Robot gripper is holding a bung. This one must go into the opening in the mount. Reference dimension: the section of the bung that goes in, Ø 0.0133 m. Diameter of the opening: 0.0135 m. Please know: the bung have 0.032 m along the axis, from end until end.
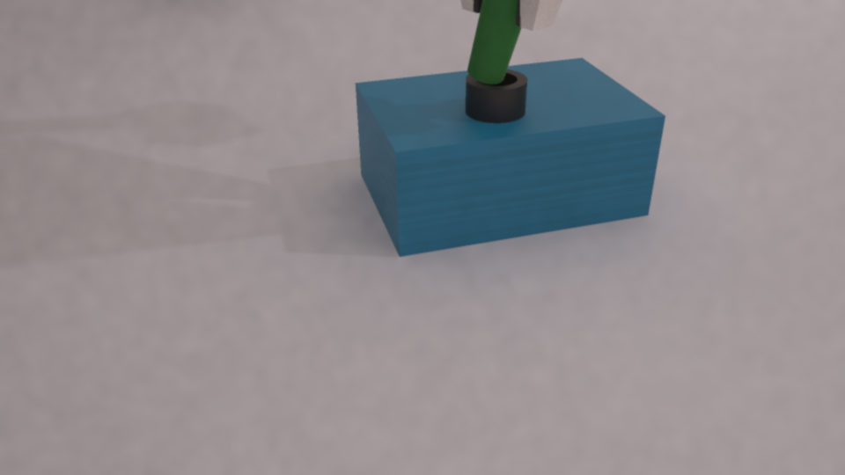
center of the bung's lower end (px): (485, 73)
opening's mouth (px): (496, 78)
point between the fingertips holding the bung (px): (505, 17)
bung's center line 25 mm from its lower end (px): (506, 2)
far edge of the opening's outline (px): (496, 71)
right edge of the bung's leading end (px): (504, 76)
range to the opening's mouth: 24.5 cm
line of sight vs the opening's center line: 70 degrees
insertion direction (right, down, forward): [0.01, 0.85, 0.53]
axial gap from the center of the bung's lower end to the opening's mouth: 2.0 mm
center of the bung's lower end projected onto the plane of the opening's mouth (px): (485, 78)
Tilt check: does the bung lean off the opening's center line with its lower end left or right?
left
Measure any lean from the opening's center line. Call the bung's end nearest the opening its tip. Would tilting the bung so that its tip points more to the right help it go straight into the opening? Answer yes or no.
yes
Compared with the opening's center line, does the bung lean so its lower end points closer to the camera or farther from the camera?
farther
